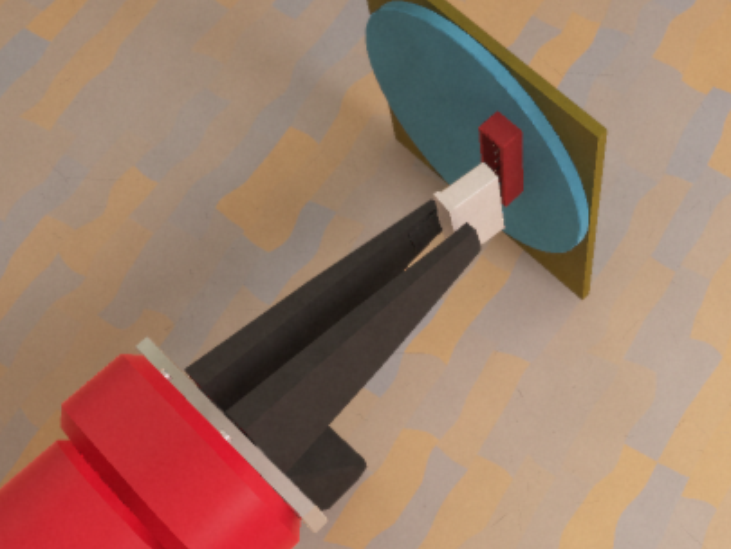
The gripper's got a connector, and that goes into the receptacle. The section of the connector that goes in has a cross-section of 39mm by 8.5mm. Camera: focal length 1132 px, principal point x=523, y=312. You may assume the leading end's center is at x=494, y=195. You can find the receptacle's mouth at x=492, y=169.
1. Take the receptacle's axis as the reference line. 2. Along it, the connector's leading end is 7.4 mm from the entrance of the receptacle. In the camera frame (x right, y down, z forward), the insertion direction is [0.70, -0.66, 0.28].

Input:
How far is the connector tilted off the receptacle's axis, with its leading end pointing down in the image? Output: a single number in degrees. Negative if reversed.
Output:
+6

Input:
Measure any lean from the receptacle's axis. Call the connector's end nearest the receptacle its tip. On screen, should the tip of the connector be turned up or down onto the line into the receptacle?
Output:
up

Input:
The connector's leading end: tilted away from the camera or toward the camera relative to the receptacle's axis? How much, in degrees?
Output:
5 deg toward

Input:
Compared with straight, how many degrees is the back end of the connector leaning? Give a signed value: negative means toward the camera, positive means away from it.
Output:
+5°

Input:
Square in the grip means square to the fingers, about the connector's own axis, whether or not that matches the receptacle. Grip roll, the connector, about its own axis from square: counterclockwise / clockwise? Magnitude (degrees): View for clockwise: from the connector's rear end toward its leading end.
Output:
12 deg clockwise

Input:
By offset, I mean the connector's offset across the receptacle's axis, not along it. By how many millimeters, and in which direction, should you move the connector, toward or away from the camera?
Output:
3.3 mm away from the camera

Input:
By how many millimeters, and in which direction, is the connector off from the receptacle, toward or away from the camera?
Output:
3.3 mm toward the camera

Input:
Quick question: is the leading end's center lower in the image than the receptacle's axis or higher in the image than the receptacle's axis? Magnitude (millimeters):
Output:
7.7 mm lower

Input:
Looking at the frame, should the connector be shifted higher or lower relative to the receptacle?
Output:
Higher
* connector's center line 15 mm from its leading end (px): x=461, y=219
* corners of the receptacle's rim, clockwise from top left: x=481, y=132, x=499, y=147, x=502, y=202, x=485, y=188
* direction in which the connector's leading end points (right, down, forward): [0.78, -0.59, 0.21]
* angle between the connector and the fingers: 7 deg
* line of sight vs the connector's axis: 76 deg
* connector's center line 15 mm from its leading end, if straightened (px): x=464, y=222
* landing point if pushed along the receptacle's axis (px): x=508, y=182
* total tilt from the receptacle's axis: 7 deg
